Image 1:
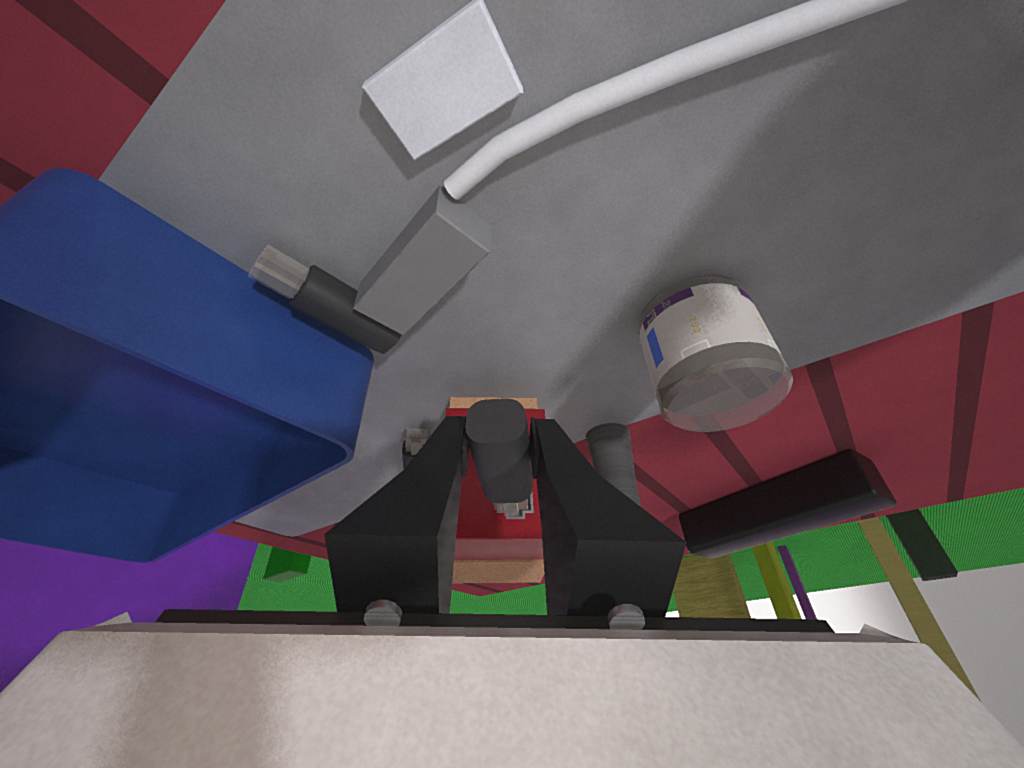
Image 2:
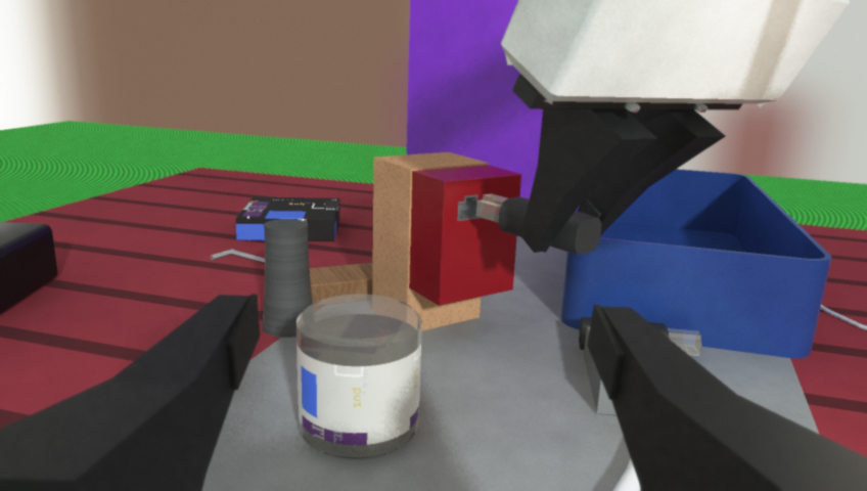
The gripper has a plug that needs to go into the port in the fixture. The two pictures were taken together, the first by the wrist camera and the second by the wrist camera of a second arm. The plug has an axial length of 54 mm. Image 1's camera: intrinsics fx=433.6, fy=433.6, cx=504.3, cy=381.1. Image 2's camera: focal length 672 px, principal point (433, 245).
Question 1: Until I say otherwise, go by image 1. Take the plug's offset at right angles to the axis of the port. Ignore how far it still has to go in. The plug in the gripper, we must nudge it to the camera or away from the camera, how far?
Away from the camera, 3.3 mm.
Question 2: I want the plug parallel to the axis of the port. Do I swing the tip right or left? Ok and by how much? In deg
Left, 8°
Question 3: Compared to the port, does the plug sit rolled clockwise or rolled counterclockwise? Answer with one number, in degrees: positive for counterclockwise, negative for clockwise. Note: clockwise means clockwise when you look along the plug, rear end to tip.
-1
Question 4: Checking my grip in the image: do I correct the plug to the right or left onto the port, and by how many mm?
Right, 1.3 mm
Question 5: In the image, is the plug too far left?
Yes
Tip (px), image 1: (511, 501)
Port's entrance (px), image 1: (514, 501)
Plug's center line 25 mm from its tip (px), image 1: (505, 469)
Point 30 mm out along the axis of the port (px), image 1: (521, 465)
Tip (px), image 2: (485, 206)
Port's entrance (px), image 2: (470, 209)
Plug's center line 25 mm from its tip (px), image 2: (529, 219)
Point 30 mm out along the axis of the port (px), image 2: (514, 226)
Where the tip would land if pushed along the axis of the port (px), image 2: (474, 202)
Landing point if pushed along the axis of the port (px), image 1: (510, 509)
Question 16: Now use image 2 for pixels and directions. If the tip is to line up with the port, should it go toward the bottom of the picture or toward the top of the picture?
Down
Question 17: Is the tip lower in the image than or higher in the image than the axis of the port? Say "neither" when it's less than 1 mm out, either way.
Higher
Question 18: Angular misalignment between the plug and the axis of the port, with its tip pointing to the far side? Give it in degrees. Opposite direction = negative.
-7
